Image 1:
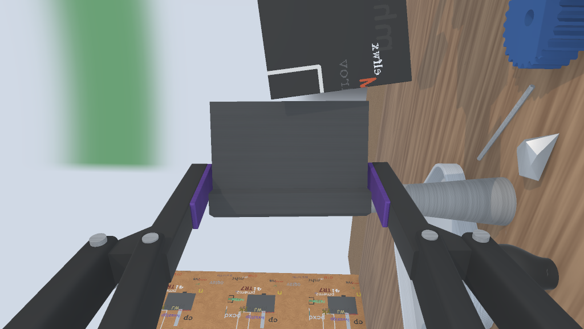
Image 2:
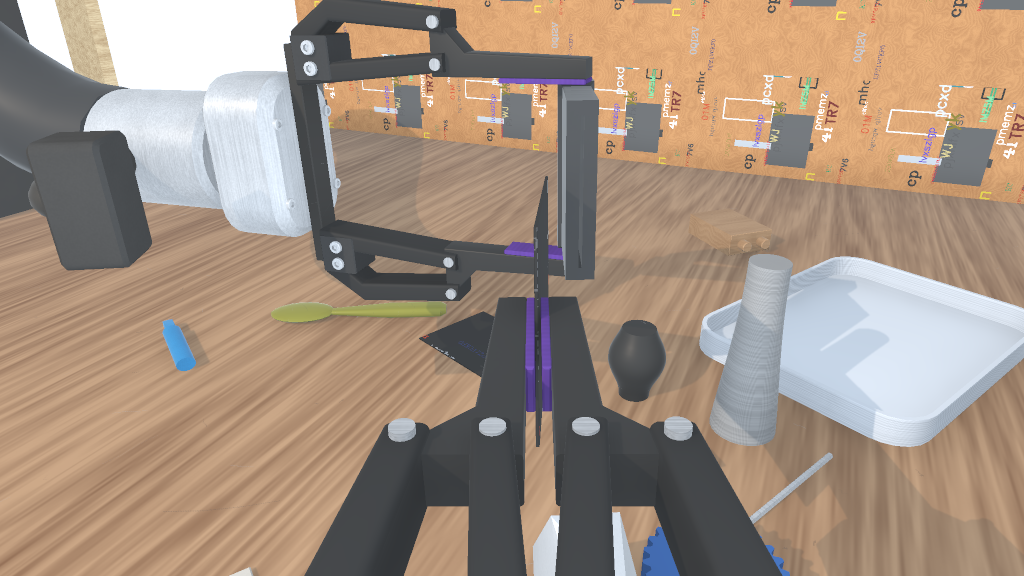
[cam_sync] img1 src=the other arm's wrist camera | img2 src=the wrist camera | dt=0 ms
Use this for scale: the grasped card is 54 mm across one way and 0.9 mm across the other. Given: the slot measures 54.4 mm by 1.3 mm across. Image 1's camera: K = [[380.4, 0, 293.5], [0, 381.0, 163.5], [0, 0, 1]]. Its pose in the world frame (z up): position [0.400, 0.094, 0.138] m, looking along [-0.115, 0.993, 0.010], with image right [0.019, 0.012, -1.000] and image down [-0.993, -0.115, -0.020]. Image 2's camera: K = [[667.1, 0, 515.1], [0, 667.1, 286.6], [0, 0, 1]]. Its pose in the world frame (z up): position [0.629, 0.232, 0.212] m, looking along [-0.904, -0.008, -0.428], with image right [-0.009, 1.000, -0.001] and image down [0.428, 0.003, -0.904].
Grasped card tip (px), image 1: (341, 90)
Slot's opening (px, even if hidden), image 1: (289, 101)
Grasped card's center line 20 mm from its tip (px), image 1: (335, 36)
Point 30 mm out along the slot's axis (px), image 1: (288, 26)
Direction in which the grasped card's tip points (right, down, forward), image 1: [0.13, 0.98, 0.18]
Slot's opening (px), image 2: (581, 195)
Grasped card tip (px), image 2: (547, 252)
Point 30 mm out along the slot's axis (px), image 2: (587, 222)
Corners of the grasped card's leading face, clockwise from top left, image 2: (545, 180), (548, 180), (548, 321), (546, 321)
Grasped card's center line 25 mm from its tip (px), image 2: (544, 272)
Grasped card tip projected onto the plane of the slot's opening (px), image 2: (546, 249)
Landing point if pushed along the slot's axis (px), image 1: (341, 100)
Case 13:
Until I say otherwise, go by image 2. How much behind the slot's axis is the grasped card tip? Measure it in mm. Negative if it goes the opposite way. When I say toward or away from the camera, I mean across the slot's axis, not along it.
18.1
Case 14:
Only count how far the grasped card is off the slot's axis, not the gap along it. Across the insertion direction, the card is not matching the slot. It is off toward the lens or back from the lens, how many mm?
Back from the lens, 18.1 mm.
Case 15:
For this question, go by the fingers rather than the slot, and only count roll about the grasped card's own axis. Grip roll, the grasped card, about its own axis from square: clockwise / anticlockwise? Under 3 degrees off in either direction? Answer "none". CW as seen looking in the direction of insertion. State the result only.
none
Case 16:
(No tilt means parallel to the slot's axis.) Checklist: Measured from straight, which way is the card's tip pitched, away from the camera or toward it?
The tip is pitched 7° away from the camera.
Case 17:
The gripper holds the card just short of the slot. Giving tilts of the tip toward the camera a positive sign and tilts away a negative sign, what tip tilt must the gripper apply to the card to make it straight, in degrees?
+7°
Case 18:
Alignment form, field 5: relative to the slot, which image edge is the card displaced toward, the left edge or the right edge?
Left edge
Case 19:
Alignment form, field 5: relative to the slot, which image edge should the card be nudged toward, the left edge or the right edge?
Right edge
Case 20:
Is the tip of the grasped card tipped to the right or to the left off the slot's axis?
Right
